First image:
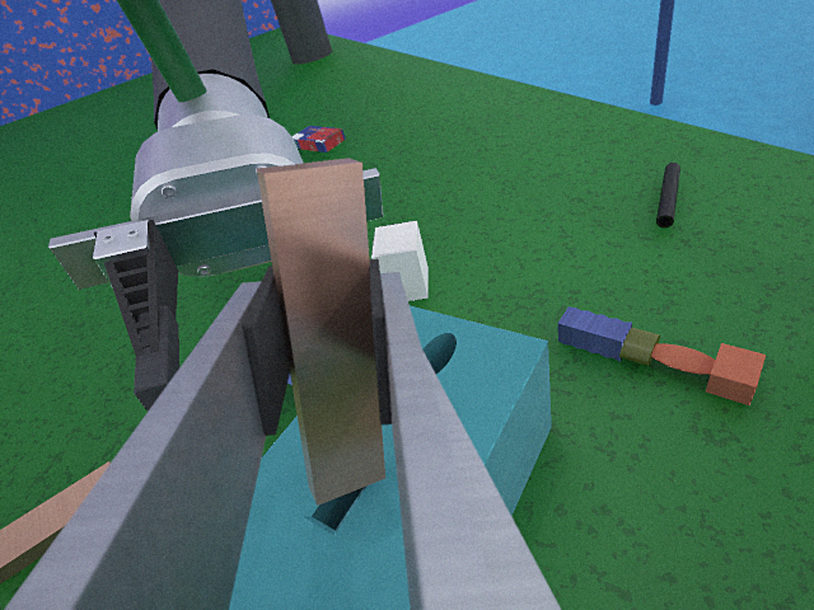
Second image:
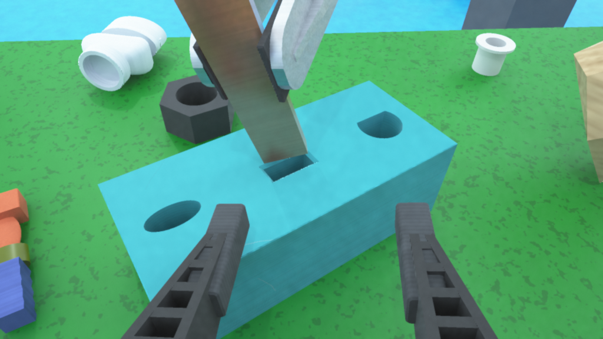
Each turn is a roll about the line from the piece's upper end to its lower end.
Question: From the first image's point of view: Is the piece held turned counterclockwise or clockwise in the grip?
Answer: counterclockwise
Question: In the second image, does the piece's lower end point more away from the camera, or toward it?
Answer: away
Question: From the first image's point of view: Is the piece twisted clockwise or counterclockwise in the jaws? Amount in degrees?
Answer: counterclockwise, 22°
